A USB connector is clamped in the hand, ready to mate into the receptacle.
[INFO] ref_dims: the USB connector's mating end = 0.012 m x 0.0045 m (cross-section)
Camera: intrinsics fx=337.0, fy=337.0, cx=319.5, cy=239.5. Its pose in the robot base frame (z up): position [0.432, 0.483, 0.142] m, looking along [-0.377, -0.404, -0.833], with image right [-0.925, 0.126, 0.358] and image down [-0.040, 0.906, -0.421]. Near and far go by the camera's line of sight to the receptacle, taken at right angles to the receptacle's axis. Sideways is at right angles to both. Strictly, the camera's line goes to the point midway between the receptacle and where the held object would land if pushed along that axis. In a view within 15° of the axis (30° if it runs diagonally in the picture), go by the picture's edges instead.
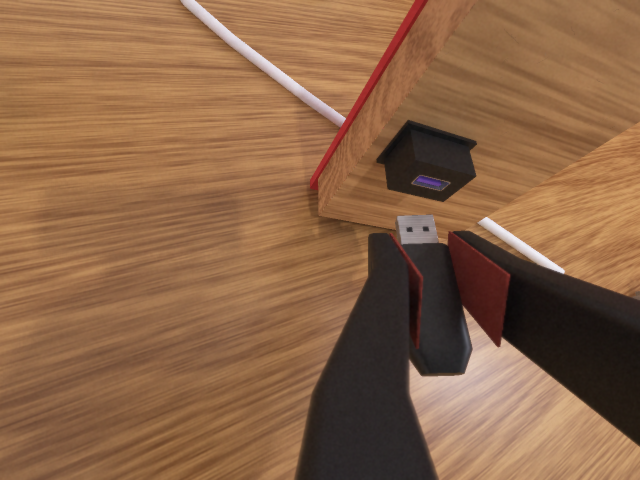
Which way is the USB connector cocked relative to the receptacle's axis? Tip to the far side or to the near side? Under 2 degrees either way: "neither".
Far side
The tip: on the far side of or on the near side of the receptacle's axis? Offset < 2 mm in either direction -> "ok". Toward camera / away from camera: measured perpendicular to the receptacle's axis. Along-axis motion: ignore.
ok
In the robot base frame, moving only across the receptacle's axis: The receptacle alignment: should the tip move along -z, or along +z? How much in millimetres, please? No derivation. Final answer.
+z, 5.3 mm
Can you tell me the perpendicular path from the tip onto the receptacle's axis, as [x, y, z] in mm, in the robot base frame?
[-5.4, 0.7, 5.3]
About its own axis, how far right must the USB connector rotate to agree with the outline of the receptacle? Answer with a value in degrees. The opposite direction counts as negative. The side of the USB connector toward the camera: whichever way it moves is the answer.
23
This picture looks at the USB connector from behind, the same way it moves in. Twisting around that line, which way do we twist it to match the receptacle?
Clockwise.
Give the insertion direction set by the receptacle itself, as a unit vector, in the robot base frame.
[-0.12, -0.99, 0.00]
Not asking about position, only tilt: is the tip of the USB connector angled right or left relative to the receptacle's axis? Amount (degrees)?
Left, 1 degree
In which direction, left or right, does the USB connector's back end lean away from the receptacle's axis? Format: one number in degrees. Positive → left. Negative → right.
-1
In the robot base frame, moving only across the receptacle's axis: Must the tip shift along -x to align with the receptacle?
Yes
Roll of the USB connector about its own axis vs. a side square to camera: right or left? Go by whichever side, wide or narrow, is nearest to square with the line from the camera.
Right
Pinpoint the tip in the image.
(413, 218)
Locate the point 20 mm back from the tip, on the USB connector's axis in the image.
(423, 272)
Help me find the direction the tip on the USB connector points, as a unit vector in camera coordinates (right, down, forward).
[-0.02, -0.87, 0.49]
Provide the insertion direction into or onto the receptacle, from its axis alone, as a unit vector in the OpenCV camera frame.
[-0.01, -0.89, 0.45]
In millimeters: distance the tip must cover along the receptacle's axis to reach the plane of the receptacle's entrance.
12.4 mm
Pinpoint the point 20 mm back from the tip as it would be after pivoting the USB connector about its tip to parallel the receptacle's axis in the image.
(422, 273)
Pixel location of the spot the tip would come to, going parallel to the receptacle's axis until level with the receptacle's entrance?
(408, 188)
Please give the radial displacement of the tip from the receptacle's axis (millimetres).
7.6 mm
